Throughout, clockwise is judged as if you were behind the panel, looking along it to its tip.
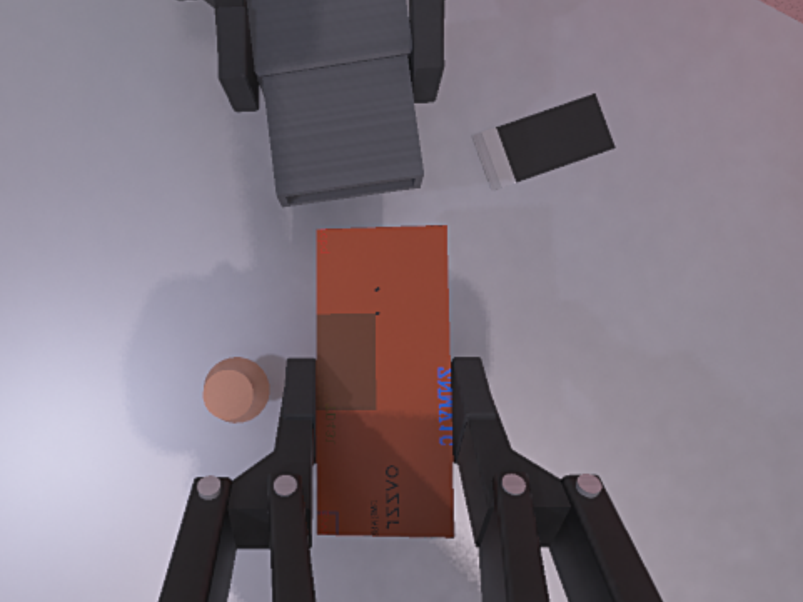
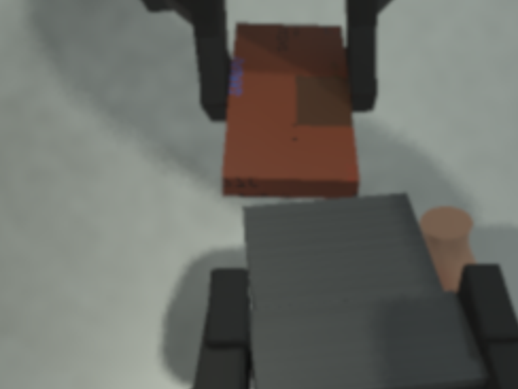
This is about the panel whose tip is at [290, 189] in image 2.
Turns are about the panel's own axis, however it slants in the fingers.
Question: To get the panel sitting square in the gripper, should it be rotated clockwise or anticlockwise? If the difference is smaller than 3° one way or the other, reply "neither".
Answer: clockwise
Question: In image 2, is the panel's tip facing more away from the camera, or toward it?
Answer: toward
